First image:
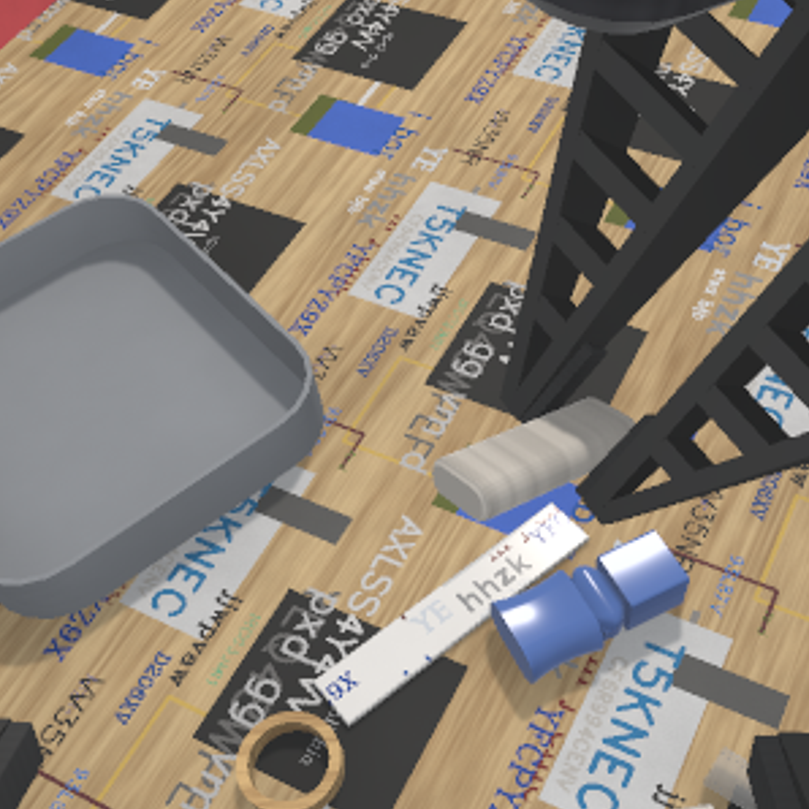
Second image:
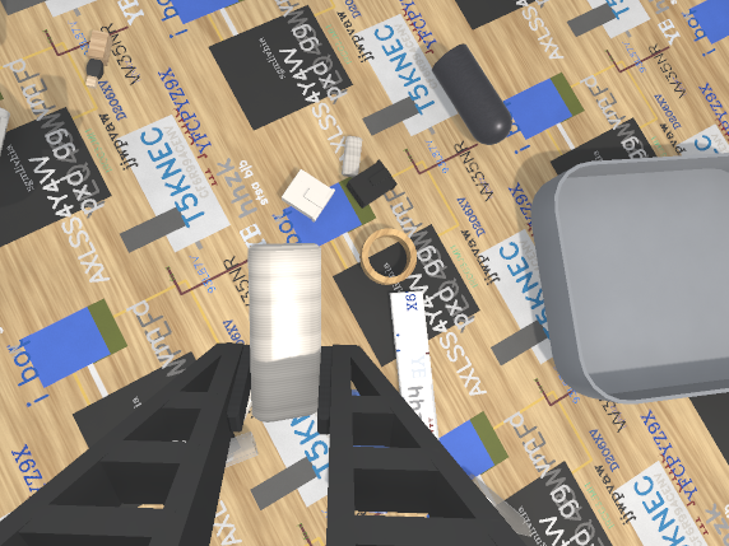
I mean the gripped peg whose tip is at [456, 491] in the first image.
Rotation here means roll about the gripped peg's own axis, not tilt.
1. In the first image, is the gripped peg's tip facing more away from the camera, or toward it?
Toward

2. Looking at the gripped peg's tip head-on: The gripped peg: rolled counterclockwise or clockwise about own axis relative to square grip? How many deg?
Counterclockwise, 23°

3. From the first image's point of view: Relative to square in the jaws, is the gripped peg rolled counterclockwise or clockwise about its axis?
Counterclockwise

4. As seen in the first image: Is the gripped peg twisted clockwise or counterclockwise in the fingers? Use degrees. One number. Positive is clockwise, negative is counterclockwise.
-23
